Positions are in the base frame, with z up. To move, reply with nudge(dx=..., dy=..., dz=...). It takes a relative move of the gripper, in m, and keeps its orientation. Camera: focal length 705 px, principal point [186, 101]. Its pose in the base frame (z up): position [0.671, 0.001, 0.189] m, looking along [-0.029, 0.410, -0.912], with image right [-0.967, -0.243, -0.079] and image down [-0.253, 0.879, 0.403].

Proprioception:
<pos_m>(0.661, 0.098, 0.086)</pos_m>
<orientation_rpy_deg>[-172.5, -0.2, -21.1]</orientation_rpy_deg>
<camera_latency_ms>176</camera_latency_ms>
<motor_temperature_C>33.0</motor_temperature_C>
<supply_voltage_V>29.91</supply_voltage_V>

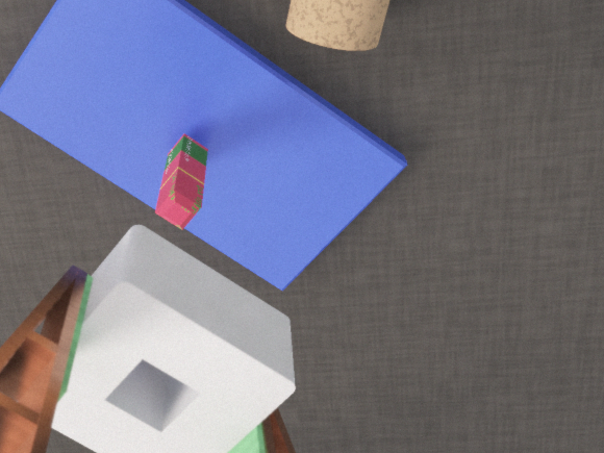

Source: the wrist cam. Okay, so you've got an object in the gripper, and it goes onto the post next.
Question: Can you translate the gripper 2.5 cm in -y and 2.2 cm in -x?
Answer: nudge(dx=-0.022, dy=-0.025, dz=0.000)
